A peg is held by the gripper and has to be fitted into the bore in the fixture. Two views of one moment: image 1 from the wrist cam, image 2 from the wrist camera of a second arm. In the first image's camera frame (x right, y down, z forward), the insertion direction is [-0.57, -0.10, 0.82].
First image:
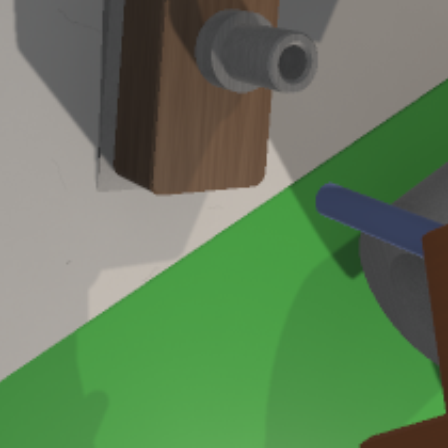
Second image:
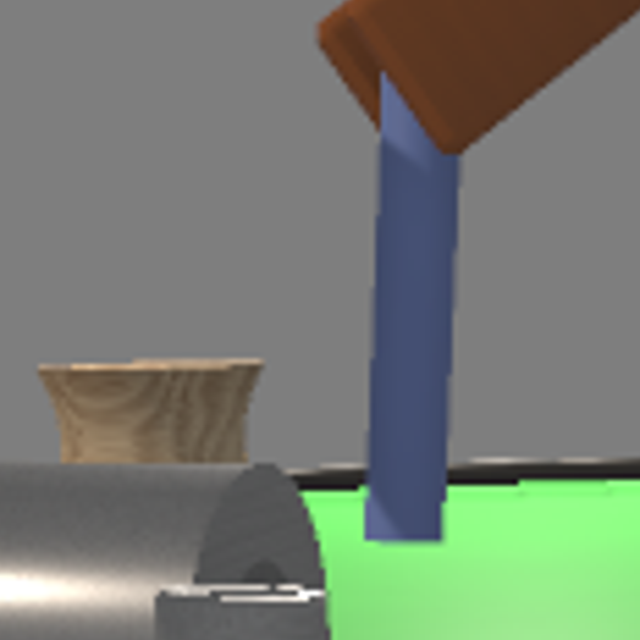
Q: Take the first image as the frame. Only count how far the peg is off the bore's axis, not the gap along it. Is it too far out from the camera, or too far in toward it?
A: Too far out from the camera, 14 mm.
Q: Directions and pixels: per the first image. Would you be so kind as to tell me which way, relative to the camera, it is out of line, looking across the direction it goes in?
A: Away from the camera
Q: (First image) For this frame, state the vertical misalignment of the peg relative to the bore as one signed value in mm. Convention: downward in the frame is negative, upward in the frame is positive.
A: -20 mm
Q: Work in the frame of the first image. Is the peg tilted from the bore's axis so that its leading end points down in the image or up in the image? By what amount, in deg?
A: 0 degrees
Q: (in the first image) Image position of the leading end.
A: (328, 199)
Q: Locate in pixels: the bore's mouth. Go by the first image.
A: (295, 63)
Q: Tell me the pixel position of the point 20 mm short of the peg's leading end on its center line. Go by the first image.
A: (413, 232)
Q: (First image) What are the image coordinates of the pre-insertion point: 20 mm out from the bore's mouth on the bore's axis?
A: (378, 81)
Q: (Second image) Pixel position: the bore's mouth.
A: (242, 591)
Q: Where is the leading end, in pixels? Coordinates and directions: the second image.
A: (403, 541)
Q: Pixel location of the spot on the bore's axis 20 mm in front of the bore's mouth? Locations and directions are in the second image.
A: (253, 257)
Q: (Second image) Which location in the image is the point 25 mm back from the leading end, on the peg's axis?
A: (418, 180)
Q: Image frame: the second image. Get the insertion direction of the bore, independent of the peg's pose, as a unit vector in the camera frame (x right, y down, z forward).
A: [-0.03, 0.99, 0.13]
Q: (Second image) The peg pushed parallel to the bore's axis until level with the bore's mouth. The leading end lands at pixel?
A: (402, 571)
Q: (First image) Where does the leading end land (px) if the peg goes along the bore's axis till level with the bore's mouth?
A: (319, 195)
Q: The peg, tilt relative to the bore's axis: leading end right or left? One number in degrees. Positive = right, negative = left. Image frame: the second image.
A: 0
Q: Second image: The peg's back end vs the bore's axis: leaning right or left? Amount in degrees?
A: 0 degrees
